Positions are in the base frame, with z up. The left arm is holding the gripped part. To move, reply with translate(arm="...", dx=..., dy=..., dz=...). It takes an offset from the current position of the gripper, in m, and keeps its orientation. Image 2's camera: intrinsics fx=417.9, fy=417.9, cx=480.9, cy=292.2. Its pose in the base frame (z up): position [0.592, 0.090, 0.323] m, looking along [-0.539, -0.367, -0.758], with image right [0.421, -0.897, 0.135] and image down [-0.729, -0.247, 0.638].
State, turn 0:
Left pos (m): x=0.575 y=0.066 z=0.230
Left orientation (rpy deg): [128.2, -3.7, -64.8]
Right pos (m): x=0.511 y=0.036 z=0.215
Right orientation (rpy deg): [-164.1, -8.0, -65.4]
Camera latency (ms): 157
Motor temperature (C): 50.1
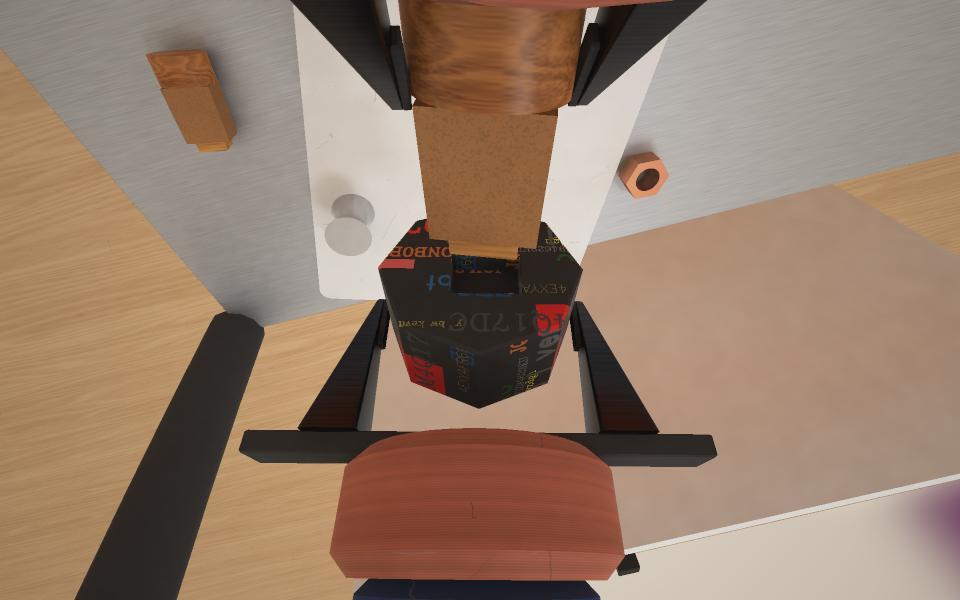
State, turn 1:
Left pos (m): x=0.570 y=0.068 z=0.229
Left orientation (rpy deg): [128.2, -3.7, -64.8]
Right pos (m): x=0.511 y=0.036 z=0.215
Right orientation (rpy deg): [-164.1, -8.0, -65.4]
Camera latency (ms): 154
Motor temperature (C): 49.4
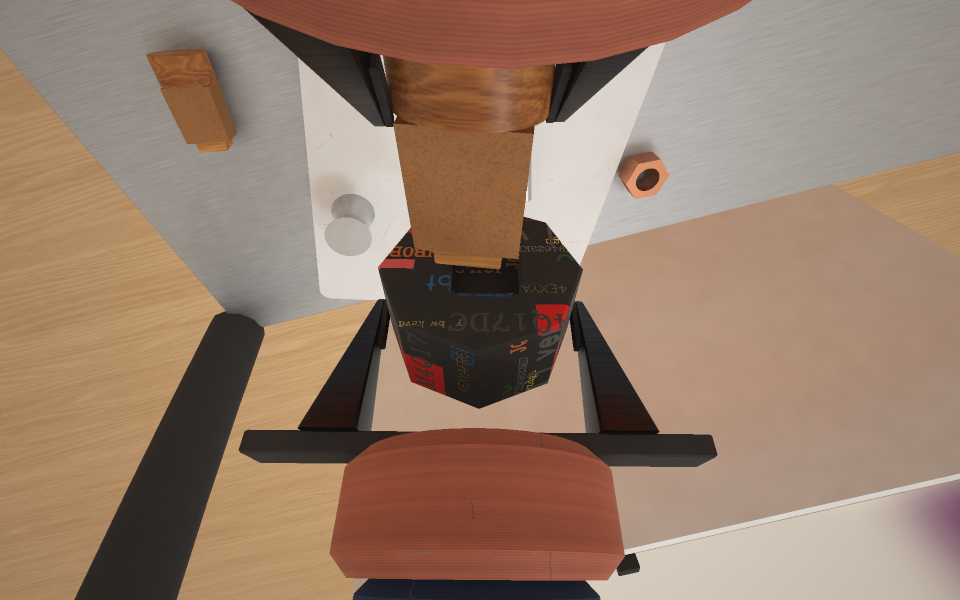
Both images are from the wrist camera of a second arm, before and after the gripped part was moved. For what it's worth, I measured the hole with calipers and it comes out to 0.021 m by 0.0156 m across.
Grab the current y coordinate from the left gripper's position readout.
0.068
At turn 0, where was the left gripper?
x=0.575 y=0.066 z=0.230
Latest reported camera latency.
154 ms
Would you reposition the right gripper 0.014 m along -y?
translate(arm="right", dx=0.000, dy=-0.014, dz=0.000)
